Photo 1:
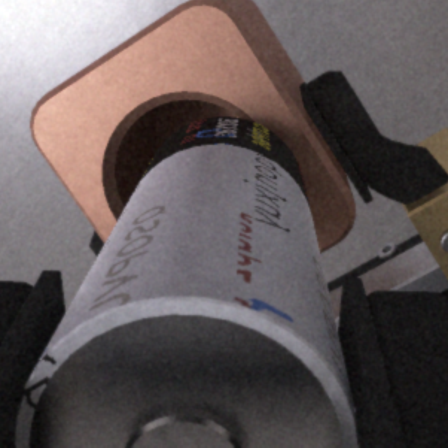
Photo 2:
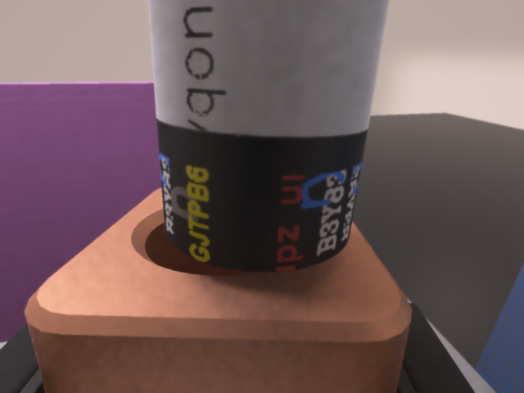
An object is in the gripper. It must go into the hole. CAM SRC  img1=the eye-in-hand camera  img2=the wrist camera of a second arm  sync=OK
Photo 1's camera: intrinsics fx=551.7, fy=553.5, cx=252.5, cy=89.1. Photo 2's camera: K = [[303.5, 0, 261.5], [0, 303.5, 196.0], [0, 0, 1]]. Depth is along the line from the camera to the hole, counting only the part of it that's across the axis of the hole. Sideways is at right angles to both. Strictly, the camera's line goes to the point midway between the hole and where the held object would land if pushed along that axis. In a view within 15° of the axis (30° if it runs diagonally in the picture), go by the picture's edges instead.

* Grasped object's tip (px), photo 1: x=225, y=193
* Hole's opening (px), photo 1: x=189, y=179
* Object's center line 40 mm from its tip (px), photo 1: x=199, y=363
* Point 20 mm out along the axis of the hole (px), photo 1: x=162, y=230
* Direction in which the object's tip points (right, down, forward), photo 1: [0.01, -0.21, 0.98]
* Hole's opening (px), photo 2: x=230, y=225
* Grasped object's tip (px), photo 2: x=257, y=222
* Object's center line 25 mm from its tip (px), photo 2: x=267, y=28
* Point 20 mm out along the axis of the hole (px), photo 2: x=228, y=96
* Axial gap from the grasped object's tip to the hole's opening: 2.6 mm
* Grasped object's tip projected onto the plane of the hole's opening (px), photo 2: x=257, y=237
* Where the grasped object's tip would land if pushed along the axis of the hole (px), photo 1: x=226, y=187

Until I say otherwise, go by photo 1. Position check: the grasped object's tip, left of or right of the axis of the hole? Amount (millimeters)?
Right, 6.4 mm

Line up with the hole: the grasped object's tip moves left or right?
Left

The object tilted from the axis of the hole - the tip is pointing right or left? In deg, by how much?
Left, 3°

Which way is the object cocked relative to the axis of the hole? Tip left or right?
Left

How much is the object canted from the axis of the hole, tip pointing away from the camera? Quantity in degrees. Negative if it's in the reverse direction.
0
